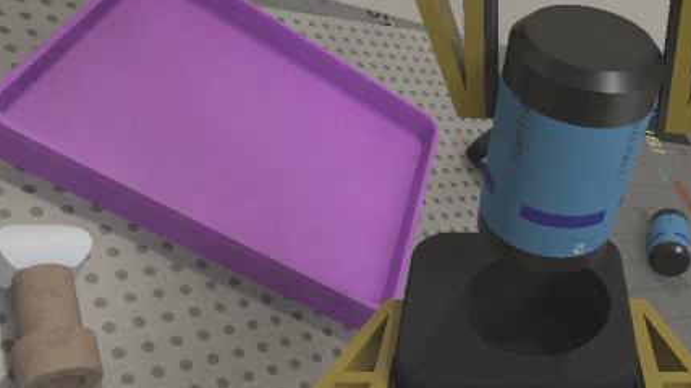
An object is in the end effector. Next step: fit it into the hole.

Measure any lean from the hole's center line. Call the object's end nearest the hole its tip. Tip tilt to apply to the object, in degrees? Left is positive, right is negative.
-10°
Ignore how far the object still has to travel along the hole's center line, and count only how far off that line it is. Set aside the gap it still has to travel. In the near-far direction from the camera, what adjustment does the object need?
Move it nearer the camera.
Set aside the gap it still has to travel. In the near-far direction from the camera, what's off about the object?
It's too far from the camera.
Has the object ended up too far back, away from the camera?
Yes
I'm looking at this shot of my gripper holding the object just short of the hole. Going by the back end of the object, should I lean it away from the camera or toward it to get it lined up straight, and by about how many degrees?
Away from the camera, 4°
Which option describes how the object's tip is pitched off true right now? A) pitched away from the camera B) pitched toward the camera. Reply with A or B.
A
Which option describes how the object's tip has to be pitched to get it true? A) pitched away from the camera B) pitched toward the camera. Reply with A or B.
B
